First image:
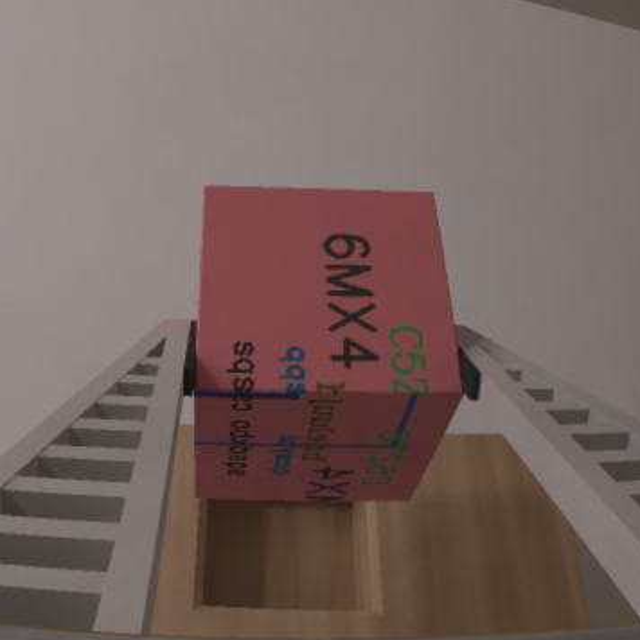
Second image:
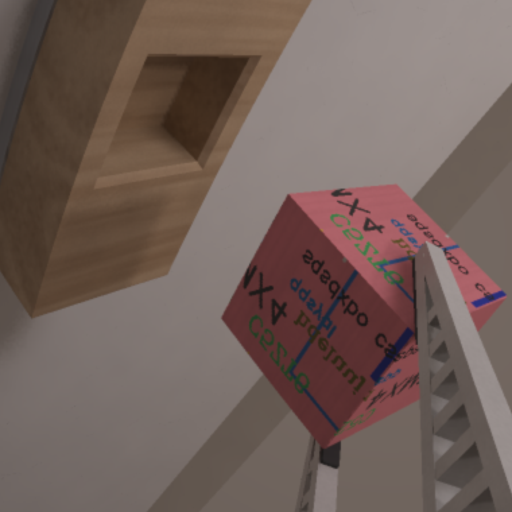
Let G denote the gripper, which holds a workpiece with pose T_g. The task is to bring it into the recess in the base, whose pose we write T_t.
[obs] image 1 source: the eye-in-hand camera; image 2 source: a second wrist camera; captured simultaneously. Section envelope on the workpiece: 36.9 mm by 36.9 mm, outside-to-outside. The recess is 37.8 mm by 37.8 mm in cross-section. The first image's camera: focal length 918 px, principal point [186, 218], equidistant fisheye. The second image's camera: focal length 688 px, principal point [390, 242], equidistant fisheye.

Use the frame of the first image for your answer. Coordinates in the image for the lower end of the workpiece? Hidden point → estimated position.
[301, 407]
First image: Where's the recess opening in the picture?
[288, 531]
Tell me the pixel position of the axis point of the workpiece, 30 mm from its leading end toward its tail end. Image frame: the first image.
[319, 315]
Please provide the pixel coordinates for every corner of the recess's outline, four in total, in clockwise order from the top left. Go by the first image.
[209, 459], [365, 465], [373, 607], [202, 602]
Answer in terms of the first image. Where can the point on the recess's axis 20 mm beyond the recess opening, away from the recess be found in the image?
[298, 488]
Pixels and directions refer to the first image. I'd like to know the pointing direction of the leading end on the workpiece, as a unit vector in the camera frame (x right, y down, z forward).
[0.01, 0.64, 0.77]
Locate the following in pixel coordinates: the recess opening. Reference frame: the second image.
[178, 119]
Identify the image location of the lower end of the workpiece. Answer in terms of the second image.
[309, 248]
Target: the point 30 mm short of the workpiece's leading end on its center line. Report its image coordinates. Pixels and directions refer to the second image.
[392, 342]
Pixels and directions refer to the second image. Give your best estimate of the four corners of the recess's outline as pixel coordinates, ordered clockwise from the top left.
[151, 61], [254, 61], [200, 165], [101, 182]
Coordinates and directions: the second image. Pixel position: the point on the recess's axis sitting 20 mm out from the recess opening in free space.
[222, 165]
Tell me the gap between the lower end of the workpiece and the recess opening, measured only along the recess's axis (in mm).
54.1 mm
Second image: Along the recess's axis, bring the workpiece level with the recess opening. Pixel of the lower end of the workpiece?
[175, 109]
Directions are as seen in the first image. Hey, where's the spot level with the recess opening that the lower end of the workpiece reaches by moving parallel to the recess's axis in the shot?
[273, 542]
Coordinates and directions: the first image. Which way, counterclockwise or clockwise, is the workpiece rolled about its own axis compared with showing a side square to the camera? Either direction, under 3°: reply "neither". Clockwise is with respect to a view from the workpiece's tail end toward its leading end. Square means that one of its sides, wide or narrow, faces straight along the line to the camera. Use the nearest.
counterclockwise
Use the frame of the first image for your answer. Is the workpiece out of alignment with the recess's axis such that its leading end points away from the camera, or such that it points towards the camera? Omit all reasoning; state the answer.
away
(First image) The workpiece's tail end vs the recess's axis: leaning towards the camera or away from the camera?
towards
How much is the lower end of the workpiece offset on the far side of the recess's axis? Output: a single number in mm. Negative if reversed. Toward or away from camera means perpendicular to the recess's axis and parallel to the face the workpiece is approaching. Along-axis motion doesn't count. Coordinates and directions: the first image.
-3.6
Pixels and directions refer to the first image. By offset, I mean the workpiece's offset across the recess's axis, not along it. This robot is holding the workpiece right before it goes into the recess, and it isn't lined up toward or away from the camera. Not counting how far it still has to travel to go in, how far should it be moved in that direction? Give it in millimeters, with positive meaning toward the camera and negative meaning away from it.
-3.6 mm
